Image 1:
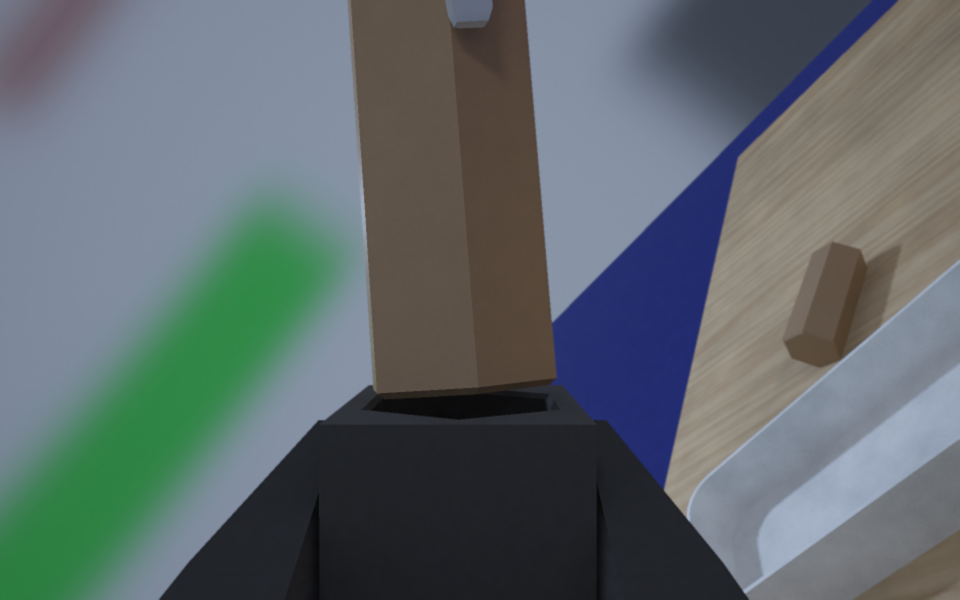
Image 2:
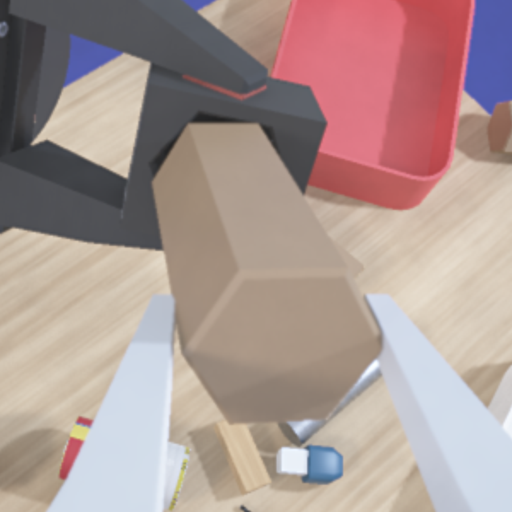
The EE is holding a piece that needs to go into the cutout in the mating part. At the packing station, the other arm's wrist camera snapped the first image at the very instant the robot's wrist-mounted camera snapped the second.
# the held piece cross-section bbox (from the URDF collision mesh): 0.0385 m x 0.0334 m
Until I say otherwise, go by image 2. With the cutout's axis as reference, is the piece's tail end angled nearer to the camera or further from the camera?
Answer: nearer
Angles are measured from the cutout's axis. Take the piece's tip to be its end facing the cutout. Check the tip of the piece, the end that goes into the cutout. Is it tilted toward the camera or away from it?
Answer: Away from it
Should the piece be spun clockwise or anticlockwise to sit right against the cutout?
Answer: clockwise
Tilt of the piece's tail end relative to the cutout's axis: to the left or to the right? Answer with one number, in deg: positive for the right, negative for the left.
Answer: +6
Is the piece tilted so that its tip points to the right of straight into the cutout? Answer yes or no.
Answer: no
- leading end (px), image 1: [461, 390]
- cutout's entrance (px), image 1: [462, 401]
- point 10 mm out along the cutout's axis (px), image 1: [462, 350]
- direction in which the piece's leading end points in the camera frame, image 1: [0.08, 0.99, -0.07]
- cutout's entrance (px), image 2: [220, 177]
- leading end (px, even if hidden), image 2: [219, 180]
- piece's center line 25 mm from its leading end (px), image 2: [233, 214]
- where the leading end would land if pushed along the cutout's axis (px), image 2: [219, 176]
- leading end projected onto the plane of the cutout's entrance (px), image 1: [461, 401]
